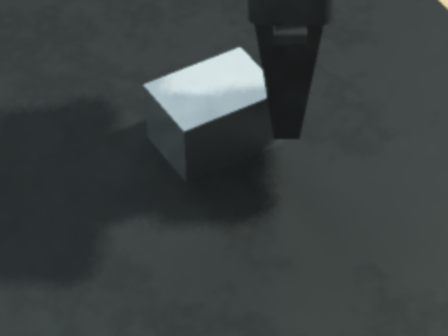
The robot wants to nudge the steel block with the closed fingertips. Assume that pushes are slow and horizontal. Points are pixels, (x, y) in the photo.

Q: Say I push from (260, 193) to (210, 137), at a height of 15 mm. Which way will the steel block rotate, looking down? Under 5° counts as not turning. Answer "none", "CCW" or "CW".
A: CW
